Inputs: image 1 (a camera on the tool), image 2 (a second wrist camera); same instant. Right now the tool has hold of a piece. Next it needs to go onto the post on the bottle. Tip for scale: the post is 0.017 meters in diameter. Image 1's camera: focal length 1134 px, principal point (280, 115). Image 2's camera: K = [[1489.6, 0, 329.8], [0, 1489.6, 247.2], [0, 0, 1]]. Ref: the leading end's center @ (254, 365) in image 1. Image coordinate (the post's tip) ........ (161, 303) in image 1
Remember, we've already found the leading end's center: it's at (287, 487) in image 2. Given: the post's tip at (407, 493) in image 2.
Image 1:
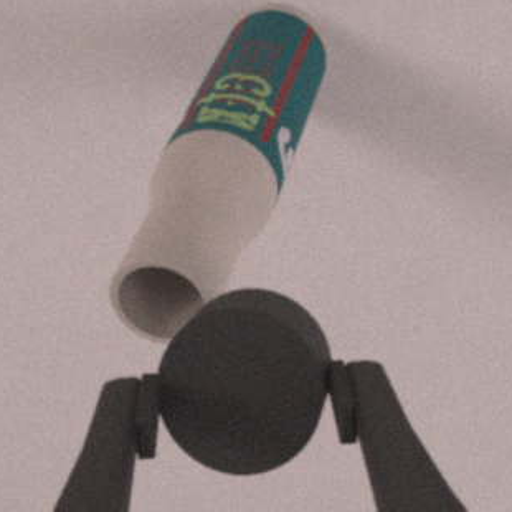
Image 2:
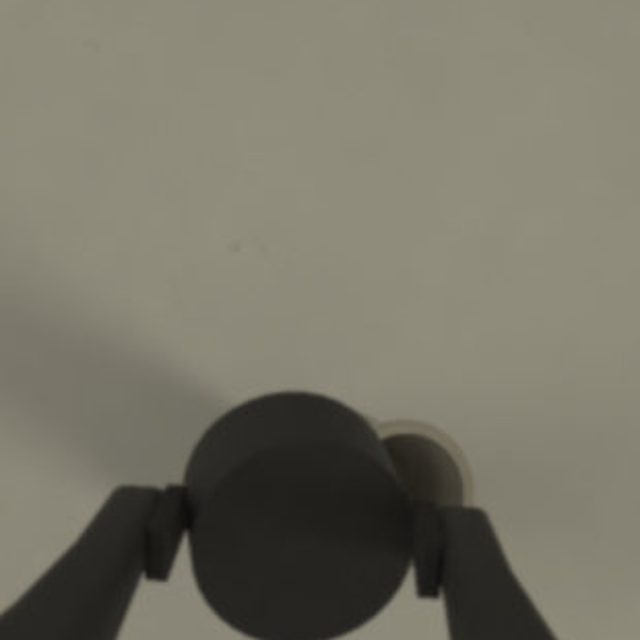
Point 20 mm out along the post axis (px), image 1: (119, 392)
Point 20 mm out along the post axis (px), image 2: (469, 495)
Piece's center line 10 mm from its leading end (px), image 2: (300, 532)
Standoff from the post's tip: 12 mm
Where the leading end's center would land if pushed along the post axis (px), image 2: (262, 486)
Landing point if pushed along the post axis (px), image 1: (271, 312)

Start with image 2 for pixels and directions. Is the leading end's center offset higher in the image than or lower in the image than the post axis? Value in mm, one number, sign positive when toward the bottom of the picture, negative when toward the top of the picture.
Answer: 0

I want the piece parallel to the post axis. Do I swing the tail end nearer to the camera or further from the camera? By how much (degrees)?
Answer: Further, 4 degrees

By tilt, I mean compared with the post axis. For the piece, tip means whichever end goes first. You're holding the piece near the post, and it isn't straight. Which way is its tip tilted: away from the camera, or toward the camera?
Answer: away

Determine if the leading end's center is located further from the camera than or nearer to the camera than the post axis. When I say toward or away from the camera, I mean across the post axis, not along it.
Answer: Nearer

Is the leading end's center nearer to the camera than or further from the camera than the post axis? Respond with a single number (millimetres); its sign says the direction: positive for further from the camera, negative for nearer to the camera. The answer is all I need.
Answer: -17

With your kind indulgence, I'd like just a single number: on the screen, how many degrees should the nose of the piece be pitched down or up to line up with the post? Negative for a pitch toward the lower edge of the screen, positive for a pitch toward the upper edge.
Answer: -26°

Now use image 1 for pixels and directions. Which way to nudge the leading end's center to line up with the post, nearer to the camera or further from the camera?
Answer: Further

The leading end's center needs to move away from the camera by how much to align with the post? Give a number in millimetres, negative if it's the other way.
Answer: 6
